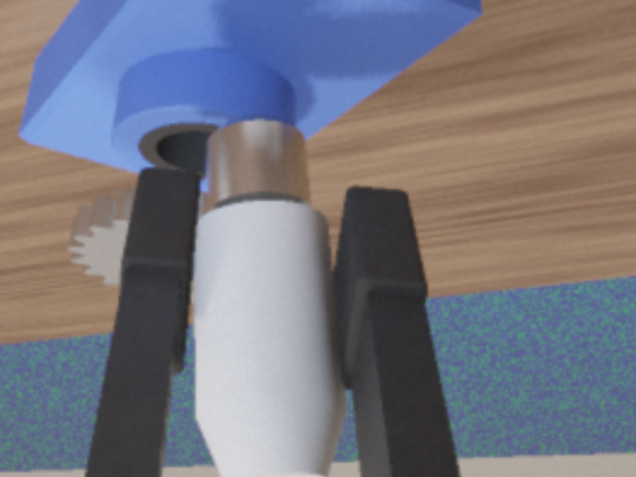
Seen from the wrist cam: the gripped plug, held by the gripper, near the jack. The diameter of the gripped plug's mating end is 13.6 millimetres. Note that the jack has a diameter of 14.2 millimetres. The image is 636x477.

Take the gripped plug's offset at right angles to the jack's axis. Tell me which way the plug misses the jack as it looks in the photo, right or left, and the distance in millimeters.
Right, 7 millimeters
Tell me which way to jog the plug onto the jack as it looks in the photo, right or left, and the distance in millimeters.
Left, 7 millimeters
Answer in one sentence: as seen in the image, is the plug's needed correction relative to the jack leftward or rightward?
Its needed correction is leftward.
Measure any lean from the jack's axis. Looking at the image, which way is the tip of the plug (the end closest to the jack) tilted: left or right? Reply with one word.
left
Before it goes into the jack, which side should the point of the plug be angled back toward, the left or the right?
It should be angled back toward the right.
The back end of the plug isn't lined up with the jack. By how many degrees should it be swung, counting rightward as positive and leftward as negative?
-6.2°
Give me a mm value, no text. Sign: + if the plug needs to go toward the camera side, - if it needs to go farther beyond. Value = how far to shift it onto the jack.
-14
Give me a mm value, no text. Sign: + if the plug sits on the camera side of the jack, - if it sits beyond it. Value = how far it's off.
14
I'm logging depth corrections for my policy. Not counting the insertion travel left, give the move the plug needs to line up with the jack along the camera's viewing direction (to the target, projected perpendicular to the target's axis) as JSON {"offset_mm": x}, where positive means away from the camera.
{"offset_mm": 14}
